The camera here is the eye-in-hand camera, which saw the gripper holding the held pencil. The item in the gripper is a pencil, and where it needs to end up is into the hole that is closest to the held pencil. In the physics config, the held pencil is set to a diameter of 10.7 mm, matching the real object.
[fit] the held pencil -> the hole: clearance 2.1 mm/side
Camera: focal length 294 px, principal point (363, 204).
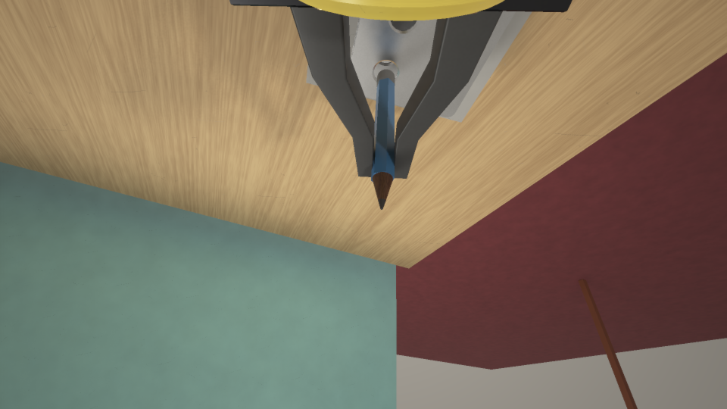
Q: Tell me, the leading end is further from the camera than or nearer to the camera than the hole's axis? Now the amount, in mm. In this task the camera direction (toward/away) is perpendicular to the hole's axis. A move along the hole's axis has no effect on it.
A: 1.7 mm nearer
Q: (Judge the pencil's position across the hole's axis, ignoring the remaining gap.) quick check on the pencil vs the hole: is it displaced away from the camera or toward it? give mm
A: toward the camera, 1.7 mm
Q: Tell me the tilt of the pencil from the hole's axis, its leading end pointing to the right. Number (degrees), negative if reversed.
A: 0.0
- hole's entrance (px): (385, 73)
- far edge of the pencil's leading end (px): (385, 83)
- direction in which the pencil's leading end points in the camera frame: [0.06, -0.80, 0.59]
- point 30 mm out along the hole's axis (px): (384, 101)
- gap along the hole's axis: 7.1 mm
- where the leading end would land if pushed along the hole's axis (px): (386, 70)
